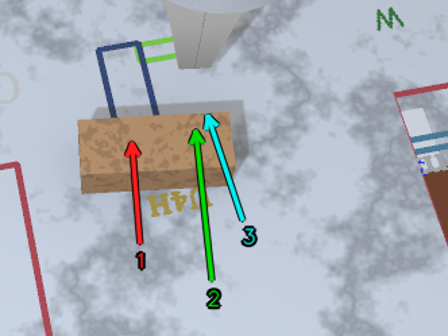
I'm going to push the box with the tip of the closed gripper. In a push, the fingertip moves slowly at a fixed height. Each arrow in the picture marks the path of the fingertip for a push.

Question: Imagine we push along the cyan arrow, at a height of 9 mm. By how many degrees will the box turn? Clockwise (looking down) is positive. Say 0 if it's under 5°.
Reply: -43
